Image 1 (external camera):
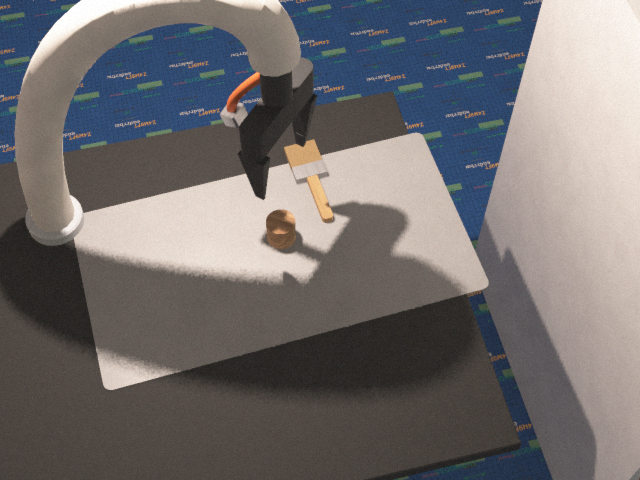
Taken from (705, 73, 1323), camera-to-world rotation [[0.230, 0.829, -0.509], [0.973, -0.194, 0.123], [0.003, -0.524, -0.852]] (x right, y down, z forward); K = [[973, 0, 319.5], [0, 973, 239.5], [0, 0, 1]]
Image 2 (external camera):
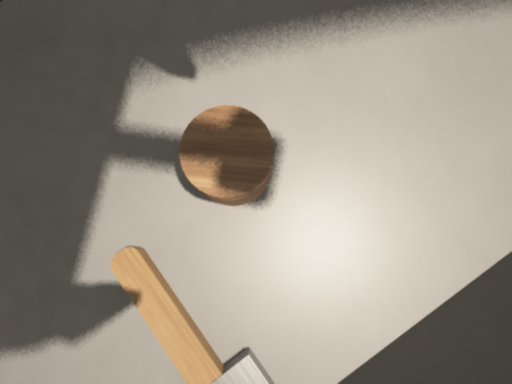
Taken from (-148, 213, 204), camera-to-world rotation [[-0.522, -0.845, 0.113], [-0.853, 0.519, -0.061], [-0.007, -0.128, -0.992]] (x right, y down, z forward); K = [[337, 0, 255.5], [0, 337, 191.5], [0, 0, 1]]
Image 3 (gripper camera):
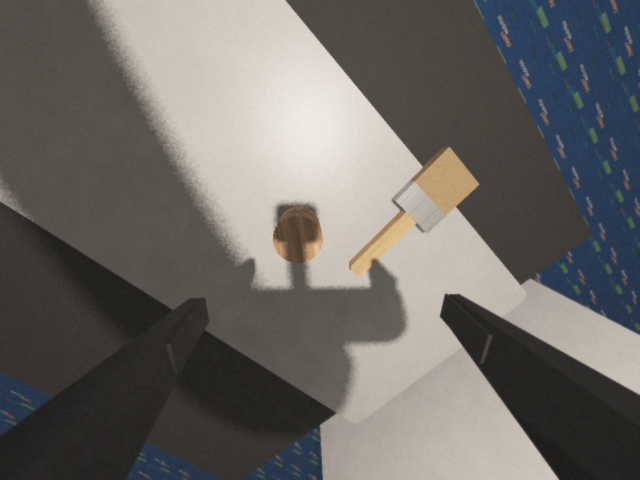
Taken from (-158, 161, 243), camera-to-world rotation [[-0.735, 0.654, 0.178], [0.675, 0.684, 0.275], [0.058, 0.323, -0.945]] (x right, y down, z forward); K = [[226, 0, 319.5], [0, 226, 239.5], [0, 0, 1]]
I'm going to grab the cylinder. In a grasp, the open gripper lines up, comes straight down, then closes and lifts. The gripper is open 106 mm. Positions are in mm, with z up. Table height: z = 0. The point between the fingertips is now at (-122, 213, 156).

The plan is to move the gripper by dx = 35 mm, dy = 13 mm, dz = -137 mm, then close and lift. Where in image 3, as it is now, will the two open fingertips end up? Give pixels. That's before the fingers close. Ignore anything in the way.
(249, 256) and (349, 256)

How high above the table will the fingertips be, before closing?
20 mm

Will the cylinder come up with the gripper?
No
